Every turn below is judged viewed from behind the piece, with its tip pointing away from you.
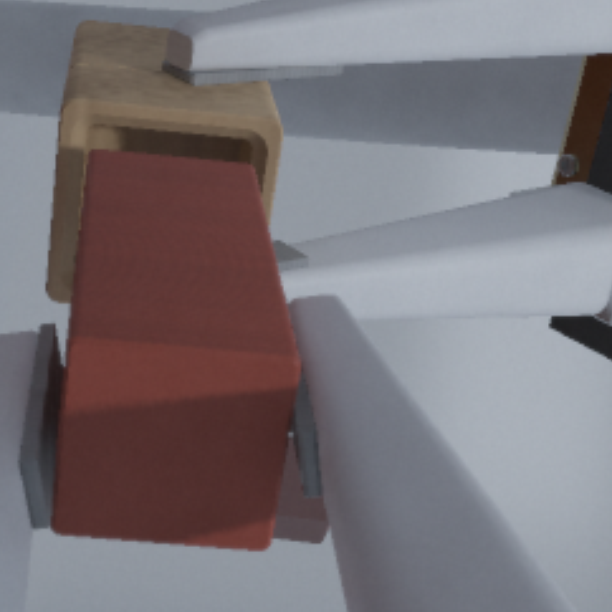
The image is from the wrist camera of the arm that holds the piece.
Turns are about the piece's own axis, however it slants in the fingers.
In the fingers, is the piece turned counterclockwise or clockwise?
clockwise
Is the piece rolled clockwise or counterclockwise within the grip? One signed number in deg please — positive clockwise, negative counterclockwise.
14
